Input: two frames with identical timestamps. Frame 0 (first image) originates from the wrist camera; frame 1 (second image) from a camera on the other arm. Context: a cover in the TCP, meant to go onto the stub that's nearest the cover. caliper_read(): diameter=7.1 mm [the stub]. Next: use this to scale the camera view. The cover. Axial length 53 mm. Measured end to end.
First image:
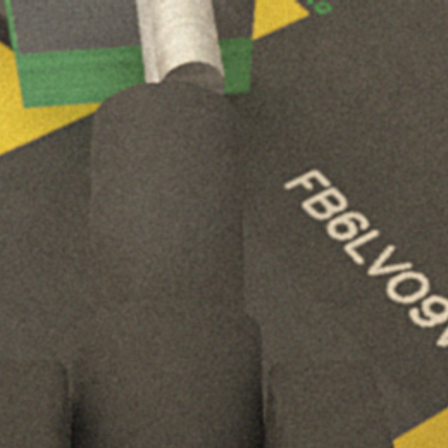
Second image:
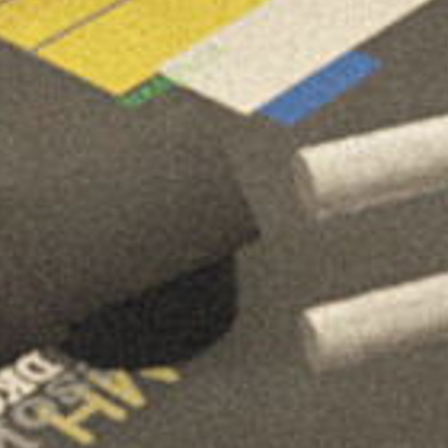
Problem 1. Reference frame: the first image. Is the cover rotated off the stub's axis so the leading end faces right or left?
right
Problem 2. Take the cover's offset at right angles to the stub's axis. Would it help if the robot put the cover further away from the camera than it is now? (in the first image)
Yes
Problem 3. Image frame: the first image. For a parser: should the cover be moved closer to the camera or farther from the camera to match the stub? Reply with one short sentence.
It should be moved farther from the camera.
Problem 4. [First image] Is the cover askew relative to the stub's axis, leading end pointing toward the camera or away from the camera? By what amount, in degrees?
toward, 16°
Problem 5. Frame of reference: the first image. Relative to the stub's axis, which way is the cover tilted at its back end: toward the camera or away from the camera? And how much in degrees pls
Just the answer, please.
away, 16°
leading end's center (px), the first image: (166, 123)
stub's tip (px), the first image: (192, 88)
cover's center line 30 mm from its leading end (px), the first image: (167, 399)
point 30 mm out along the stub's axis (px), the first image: (224, 306)
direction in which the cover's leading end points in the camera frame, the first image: [0.00, -0.97, 0.26]
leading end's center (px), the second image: (233, 169)
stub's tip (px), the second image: (305, 185)
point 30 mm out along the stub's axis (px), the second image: (25, 251)
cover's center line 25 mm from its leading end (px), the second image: (13, 264)
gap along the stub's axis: 7 mm
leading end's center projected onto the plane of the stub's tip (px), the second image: (293, 155)
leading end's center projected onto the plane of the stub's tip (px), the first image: (160, 78)
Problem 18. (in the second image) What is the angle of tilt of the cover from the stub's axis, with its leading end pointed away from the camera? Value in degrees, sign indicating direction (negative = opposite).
-13
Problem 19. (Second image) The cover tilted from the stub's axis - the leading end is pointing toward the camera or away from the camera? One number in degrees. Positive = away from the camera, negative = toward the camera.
-13
